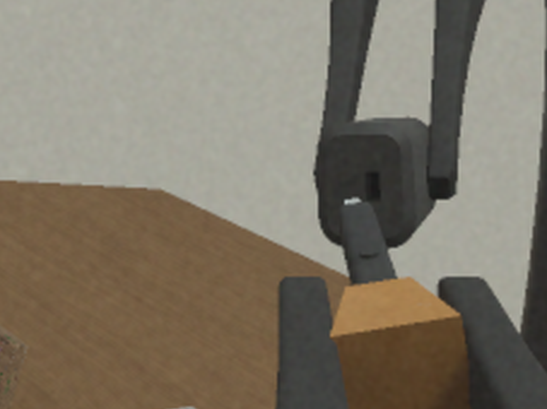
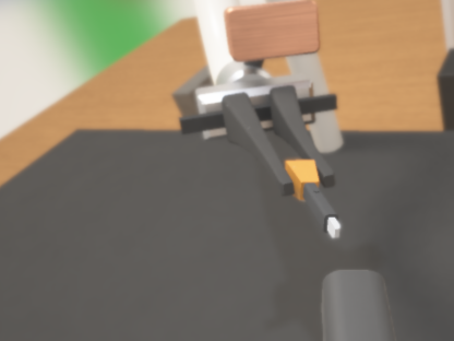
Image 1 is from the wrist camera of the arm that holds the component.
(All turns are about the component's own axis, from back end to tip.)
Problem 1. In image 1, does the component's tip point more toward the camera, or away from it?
Away

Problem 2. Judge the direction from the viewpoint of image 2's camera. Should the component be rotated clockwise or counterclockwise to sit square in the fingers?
Counterclockwise

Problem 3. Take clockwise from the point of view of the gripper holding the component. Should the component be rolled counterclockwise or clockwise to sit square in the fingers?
Clockwise
